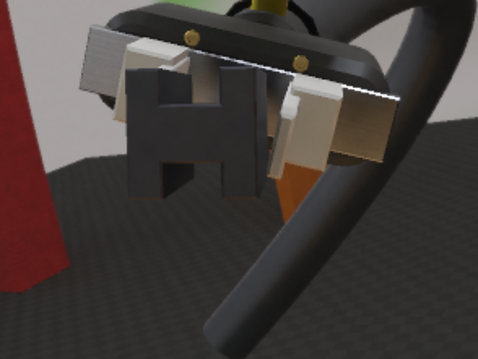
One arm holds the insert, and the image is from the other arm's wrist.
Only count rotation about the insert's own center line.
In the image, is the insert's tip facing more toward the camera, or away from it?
toward
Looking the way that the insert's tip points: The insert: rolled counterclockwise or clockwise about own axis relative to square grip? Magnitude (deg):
clockwise, 14 degrees
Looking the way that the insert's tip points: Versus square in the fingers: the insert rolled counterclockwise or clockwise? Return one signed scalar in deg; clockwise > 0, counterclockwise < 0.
14
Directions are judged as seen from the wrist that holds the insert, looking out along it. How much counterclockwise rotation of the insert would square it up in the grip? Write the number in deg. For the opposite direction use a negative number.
14
